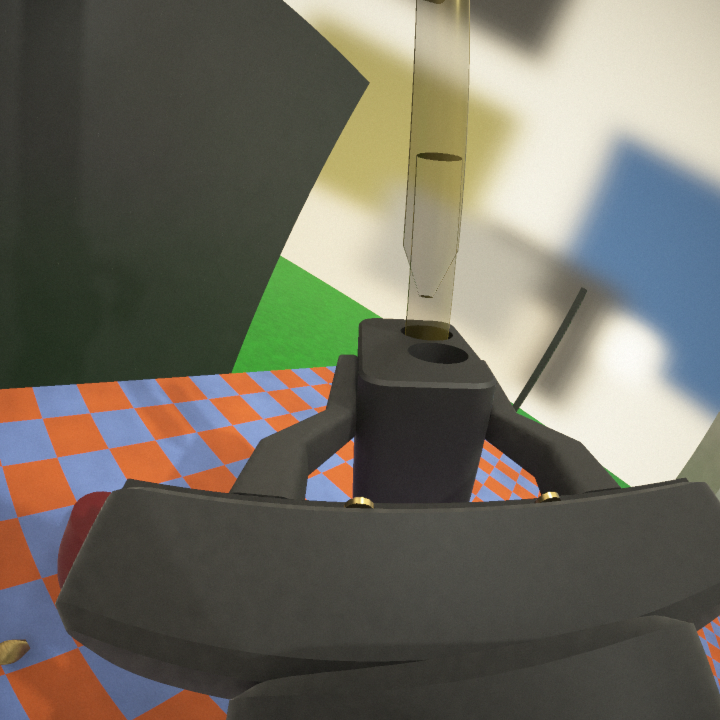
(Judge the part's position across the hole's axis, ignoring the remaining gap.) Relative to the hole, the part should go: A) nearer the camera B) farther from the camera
B

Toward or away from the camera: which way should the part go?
Away from the camera

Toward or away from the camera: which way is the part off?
Toward the camera

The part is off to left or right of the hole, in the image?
Left
